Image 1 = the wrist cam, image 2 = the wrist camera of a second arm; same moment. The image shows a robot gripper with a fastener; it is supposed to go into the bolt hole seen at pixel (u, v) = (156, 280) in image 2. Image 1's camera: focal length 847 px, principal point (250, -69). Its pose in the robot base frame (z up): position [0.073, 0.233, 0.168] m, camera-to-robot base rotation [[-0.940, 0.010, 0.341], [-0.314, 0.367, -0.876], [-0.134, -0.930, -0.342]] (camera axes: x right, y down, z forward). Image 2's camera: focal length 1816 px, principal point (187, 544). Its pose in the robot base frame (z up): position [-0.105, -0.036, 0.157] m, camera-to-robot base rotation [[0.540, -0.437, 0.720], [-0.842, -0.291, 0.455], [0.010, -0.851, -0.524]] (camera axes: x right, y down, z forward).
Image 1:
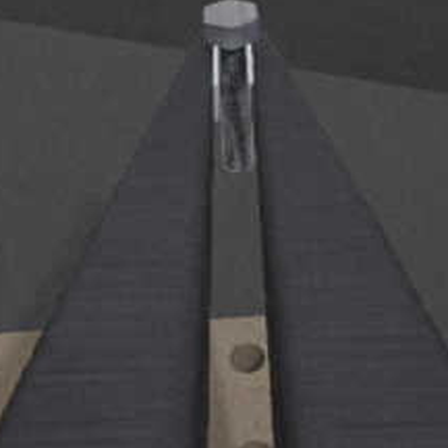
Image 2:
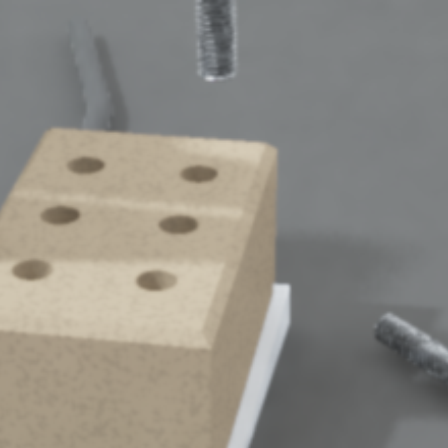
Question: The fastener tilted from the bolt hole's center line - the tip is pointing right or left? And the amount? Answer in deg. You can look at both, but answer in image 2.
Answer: 1° right
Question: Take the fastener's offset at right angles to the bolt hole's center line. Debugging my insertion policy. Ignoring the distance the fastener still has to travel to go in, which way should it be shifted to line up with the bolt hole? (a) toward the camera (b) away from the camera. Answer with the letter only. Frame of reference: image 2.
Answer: b
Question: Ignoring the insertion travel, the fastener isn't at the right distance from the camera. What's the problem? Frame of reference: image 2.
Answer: It's too close to the camera.
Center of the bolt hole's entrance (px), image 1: (247, 357)
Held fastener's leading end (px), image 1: (238, 163)
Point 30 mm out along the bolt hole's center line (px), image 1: (243, 231)
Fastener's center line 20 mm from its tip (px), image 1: (233, 72)
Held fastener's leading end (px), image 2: (217, 74)
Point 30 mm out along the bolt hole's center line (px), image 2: (152, 113)
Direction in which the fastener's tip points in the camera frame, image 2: [0.04, 0.80, 0.59]
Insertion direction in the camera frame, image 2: [0.01, 0.79, 0.61]
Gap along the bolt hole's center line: 37.1 mm
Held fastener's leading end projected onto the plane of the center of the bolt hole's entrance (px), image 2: (217, 285)
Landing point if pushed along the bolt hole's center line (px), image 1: (243, 317)
